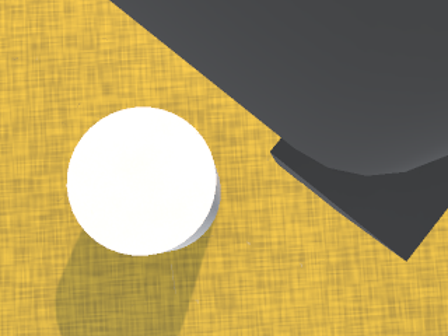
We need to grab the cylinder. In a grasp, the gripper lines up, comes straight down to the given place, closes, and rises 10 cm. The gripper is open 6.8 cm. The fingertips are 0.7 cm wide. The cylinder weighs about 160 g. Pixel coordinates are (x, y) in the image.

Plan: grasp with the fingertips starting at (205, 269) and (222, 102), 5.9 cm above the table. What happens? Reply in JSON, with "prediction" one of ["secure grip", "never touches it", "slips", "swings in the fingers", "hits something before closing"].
{"prediction": "slips"}
